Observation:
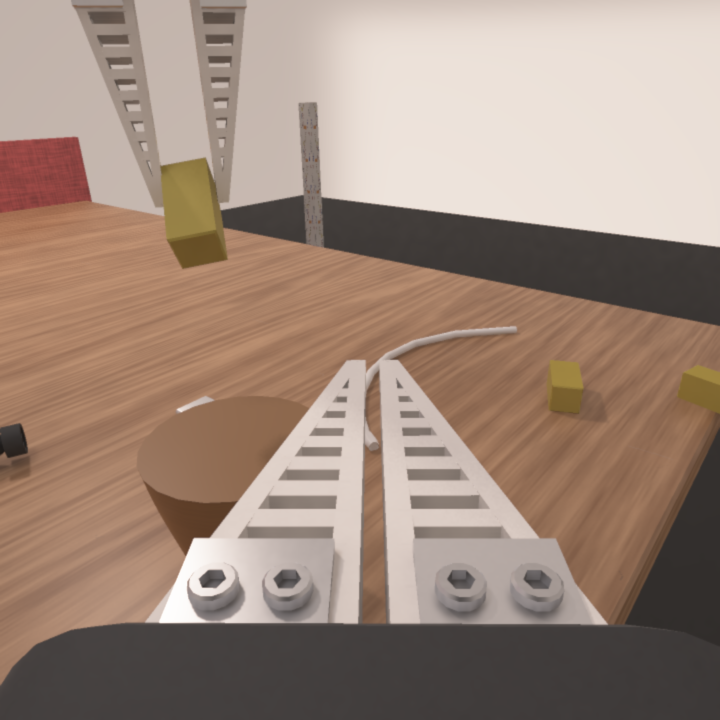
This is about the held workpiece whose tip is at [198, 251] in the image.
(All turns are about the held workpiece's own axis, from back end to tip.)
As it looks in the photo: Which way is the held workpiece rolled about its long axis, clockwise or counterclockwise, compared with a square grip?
counterclockwise
